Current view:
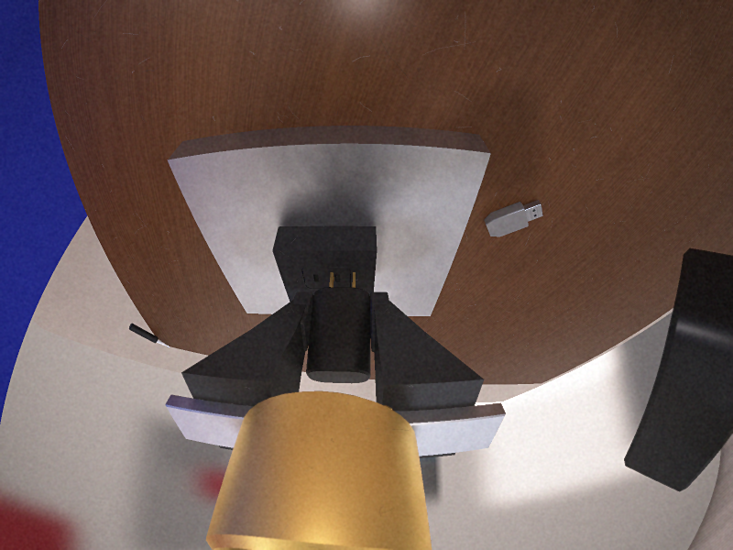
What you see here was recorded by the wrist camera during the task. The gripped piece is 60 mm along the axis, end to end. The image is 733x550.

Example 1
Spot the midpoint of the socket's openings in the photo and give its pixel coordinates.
(326, 278)

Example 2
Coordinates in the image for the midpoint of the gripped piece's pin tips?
(343, 274)

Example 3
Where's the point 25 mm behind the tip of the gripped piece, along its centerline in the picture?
(341, 313)

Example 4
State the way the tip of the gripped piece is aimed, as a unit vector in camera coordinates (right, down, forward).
[0.01, -0.82, 0.57]

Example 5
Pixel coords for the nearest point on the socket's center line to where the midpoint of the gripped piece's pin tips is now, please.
(326, 278)

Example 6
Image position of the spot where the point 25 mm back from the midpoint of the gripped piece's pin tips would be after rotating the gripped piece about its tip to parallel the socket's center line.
(341, 313)

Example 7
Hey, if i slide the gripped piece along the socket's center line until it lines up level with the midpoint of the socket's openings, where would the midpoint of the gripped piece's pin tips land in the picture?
(343, 274)

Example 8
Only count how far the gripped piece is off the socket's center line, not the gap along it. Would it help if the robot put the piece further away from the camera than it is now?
Yes

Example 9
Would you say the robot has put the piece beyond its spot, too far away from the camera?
No

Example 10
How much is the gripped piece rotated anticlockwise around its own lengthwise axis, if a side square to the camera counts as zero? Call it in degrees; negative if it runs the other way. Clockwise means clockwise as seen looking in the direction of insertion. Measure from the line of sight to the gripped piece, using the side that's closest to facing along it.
5
